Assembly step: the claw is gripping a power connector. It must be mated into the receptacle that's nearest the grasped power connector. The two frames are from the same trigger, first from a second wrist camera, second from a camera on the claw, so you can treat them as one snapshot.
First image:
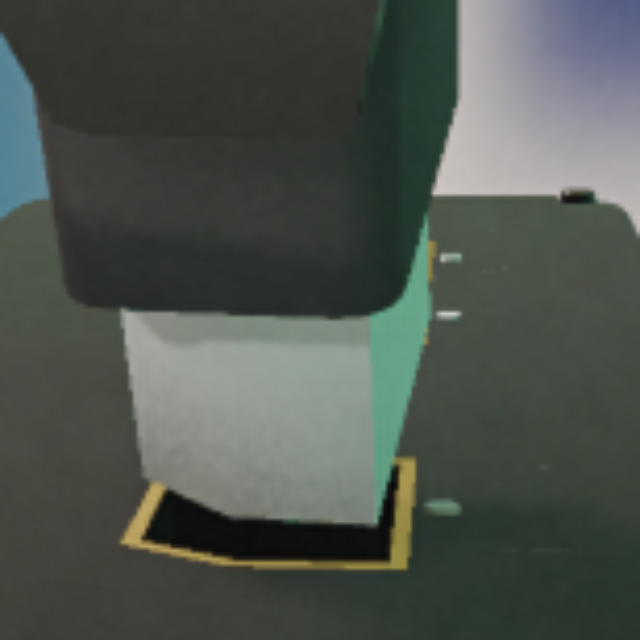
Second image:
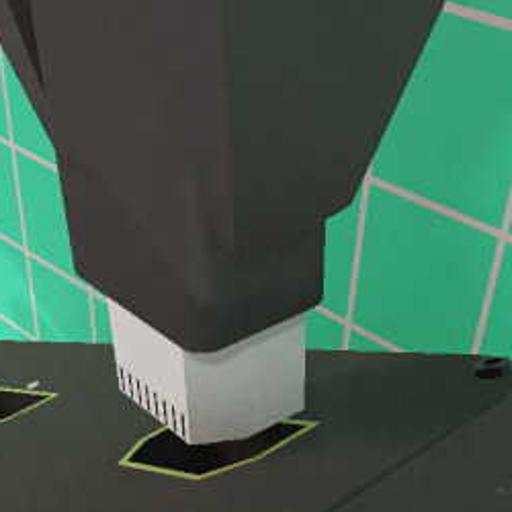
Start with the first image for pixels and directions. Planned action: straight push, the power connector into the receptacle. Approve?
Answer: No. Swing the power connector's rear end 4 degrees to the right and 20 degrees away from the viewer, pivoting on its leading end. Roll it 7 degrees anticlockwise, as seen from its rear end. Move the power connector 0.7 mm to the left and 0.9 mm away from the viewer. Then push it straight in.
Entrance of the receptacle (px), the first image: (275, 508)
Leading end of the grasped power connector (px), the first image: (287, 413)
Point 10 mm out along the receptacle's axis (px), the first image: (275, 341)
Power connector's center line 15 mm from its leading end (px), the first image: (270, 176)
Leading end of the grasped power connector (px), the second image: (202, 395)
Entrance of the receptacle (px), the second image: (206, 443)
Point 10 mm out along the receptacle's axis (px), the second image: (183, 365)
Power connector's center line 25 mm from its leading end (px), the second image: (187, 185)
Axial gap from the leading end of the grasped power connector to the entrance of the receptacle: 6.0 mm
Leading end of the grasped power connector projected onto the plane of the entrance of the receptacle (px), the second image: (215, 441)
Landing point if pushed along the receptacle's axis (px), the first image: (287, 512)
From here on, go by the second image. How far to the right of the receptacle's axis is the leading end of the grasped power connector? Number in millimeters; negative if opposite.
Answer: +1.1
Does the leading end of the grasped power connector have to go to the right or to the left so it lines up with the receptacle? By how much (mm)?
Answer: Left, 1.1 mm
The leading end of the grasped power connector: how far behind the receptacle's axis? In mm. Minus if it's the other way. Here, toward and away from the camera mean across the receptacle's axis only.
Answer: -0.3
